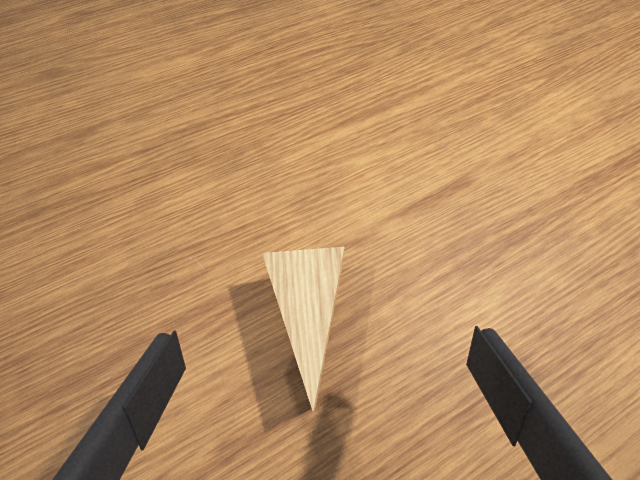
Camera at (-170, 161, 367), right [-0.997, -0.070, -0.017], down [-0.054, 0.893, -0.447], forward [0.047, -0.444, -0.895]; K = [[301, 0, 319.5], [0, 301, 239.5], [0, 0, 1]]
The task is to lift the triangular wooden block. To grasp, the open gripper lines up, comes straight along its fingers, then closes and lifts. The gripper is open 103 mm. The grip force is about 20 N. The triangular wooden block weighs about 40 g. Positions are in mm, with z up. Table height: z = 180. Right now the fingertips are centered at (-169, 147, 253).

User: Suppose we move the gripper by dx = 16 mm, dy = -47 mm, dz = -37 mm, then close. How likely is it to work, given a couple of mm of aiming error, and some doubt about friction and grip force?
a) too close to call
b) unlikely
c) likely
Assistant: c
